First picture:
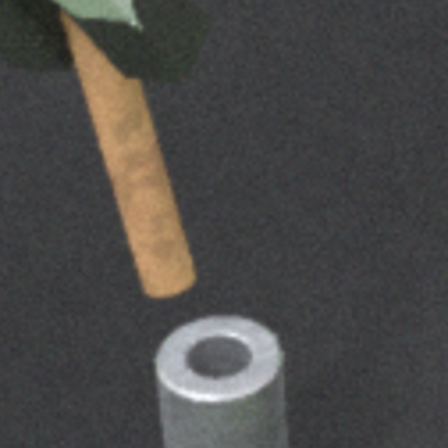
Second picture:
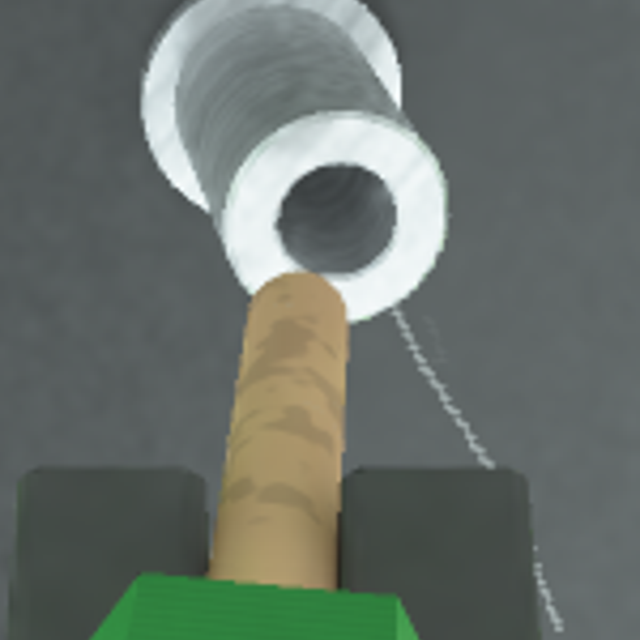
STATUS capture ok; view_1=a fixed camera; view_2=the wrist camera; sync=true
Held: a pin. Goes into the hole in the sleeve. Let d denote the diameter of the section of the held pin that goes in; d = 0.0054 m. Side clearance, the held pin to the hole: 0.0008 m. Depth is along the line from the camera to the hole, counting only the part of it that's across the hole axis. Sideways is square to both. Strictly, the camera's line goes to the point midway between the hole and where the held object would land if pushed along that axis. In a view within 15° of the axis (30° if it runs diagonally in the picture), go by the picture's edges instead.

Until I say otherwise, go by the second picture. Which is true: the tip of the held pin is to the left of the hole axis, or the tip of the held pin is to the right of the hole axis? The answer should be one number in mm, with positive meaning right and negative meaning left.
-4.4
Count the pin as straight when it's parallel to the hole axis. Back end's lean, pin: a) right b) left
b
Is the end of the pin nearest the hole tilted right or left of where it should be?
right
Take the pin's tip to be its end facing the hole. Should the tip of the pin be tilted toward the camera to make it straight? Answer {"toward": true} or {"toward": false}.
{"toward": true}
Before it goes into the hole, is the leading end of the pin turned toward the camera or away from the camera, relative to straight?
away
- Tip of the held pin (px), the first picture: (169, 282)
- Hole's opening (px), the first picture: (218, 354)
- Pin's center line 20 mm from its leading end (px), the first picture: (118, 107)
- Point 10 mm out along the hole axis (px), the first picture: (211, 279)
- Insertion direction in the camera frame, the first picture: [0.02, 0.79, 0.61]
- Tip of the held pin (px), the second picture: (298, 317)
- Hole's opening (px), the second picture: (338, 221)
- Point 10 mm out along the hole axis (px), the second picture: (375, 290)
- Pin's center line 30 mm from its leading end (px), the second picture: (271, 584)
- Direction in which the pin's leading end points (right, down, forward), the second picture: [0.05, -0.29, 0.95]
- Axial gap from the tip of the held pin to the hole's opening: 9.4 mm
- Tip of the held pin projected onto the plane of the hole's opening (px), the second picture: (268, 251)
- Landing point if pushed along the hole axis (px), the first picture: (177, 353)
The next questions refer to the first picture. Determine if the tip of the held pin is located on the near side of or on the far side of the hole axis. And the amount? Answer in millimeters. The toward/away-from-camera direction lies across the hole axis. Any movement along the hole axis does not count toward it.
Far side, 1.0 mm
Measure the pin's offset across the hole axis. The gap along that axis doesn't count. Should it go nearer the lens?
Yes
